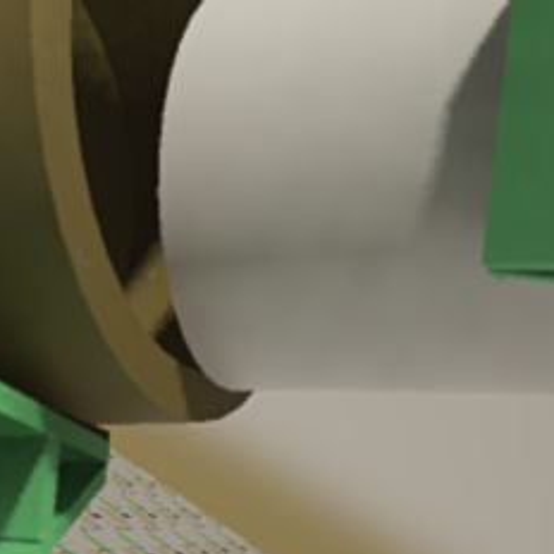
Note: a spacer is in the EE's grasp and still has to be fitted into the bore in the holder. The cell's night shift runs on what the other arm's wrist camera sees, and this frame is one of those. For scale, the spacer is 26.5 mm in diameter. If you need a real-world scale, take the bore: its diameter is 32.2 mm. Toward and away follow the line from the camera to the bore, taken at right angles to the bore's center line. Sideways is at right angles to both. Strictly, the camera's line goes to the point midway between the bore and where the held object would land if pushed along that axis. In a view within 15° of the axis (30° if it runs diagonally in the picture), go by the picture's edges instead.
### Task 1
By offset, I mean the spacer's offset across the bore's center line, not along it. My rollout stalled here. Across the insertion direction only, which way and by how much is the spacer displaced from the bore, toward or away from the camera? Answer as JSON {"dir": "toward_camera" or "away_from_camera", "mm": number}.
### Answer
{"dir": "away_from_camera", "mm": 3.7}
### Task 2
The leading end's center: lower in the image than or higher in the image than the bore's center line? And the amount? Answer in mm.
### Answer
5.3 mm lower
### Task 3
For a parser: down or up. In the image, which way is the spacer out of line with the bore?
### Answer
down
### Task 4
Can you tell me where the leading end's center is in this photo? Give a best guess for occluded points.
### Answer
(246, 201)
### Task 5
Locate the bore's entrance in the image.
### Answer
(204, 124)
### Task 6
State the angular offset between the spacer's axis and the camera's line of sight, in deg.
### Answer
67
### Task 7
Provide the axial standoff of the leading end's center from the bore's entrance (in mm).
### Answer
0.9
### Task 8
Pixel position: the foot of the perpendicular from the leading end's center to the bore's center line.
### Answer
(216, 121)
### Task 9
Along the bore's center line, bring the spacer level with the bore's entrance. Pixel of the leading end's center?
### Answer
(234, 203)
